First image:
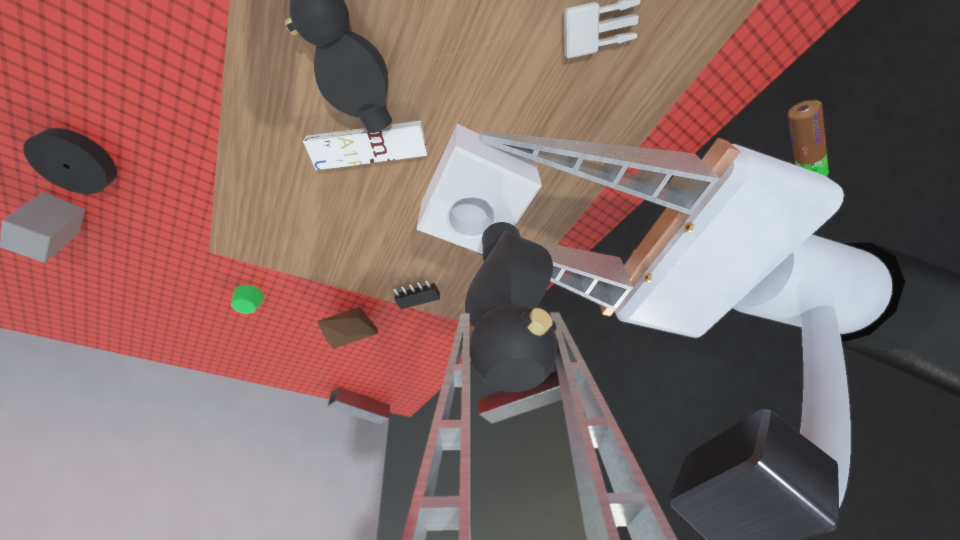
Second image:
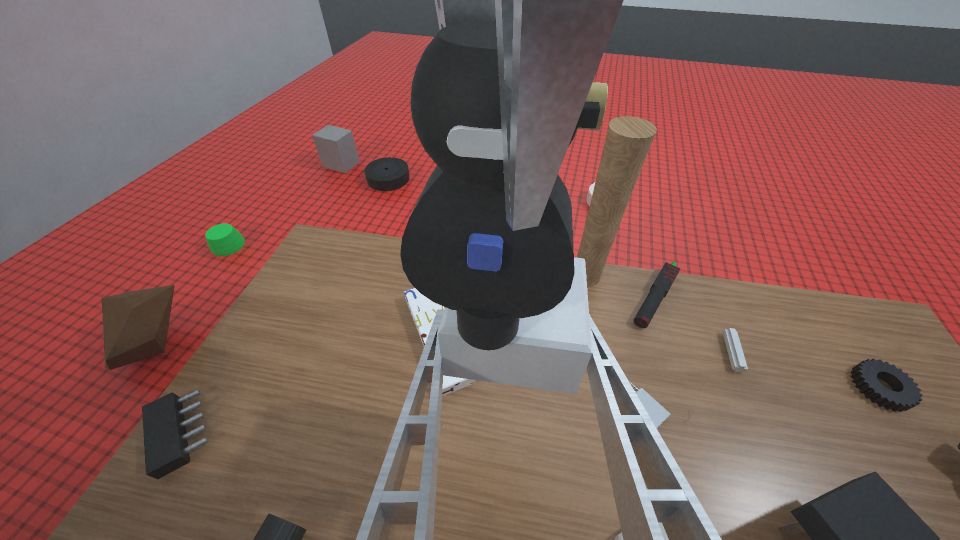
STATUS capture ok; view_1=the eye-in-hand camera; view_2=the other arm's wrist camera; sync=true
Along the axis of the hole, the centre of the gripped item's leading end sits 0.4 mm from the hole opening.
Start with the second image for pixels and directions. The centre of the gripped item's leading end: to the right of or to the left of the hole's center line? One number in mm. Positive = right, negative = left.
-4.1
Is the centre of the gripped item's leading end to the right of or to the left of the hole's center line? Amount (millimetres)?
4.1 mm left
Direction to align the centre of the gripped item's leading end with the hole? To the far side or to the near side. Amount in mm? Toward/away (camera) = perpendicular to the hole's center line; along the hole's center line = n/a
16.2 mm to the far side
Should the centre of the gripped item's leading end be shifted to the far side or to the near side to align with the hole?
far side
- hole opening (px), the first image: (471, 219)
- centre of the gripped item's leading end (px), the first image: (501, 237)
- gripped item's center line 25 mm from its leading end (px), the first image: (504, 273)
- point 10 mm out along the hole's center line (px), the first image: (471, 232)
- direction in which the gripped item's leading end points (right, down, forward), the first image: [-0.02, -0.66, 0.75]
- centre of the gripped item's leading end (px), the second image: (487, 325)
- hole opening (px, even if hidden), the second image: (503, 287)
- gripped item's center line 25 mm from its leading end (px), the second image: (490, 262)
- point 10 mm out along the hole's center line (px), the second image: (505, 264)
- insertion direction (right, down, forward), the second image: [-0.01, 0.72, 0.69]
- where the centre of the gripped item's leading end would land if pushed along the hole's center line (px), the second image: (487, 326)
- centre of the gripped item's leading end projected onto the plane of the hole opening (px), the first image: (501, 236)
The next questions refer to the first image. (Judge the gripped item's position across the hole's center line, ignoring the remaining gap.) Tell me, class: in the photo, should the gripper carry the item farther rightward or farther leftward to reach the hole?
It should carry it farther leftward.
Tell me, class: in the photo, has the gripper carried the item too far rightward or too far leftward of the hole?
It has carried it too far rightward.
